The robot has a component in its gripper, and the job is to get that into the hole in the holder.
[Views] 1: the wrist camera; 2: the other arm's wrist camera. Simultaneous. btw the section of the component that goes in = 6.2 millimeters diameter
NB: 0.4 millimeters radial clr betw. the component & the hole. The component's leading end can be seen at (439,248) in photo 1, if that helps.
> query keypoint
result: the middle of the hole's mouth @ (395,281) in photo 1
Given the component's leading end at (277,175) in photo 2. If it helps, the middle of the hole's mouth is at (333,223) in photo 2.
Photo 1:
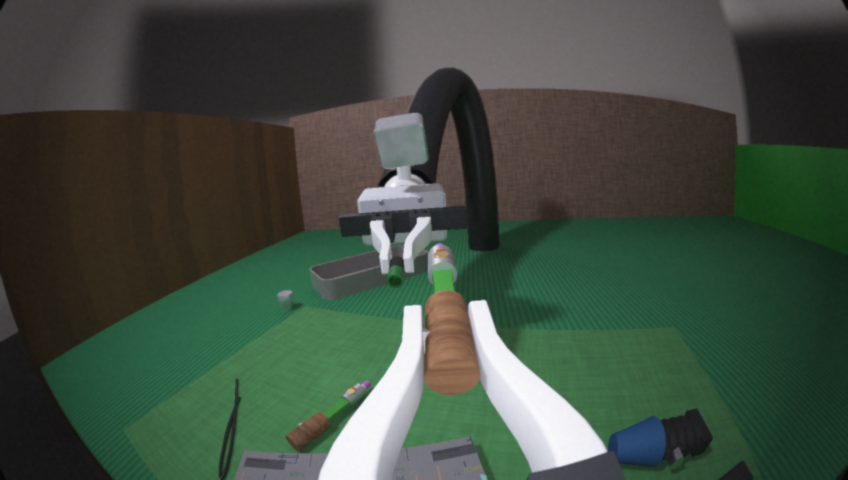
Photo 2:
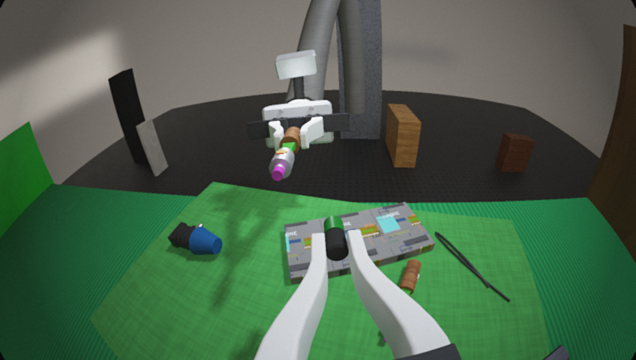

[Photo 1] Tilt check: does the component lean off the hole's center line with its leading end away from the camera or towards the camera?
Away
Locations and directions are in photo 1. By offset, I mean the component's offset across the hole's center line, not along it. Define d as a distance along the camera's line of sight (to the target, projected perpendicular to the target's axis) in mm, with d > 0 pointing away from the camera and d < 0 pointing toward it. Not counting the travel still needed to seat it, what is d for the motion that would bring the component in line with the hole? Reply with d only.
26.6
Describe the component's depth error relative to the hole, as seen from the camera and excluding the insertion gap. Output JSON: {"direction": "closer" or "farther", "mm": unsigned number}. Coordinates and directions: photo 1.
{"direction": "closer", "mm": 26.6}
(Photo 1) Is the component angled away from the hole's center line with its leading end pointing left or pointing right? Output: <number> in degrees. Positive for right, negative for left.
+1.5
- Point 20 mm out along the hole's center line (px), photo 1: (392,301)
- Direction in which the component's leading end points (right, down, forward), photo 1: [0.01, -0.37, 0.93]
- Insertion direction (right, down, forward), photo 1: [-0.02, -0.40, 0.91]
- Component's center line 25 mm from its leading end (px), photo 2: (283,159)
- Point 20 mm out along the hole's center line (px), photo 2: (330,204)
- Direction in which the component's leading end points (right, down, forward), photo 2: [0.00, 0.42, -0.91]
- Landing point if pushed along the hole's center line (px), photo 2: (274,184)
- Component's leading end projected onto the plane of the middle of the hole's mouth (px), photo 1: (438,240)
